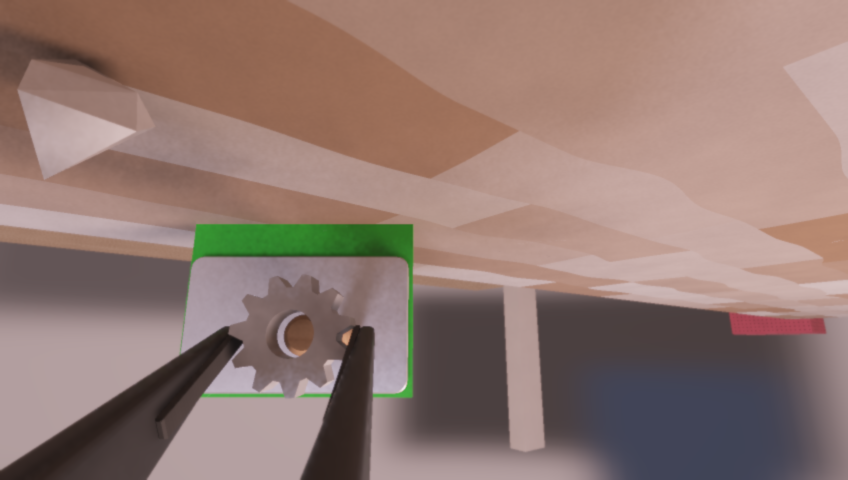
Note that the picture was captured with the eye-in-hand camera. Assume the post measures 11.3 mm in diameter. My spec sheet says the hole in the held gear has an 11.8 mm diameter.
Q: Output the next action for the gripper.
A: It's lined up and straight, so guide it straight on.
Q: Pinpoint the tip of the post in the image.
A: (302, 334)
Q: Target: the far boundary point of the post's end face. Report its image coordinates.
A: (287, 333)
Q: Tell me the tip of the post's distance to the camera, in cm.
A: 12.3 cm
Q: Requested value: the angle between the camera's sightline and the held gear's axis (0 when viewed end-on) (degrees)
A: 16
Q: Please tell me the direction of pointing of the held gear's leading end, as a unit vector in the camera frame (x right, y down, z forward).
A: [0.00, 0.23, 0.97]
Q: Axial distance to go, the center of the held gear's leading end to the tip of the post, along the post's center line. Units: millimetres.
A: 3 mm
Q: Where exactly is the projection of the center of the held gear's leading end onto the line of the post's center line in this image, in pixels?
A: (299, 334)
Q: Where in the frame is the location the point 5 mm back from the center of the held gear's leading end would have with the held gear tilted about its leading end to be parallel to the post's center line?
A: (294, 334)
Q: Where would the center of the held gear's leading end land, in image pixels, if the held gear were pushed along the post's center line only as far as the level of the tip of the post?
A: (302, 334)
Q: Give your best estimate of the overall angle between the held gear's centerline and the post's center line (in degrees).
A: 0
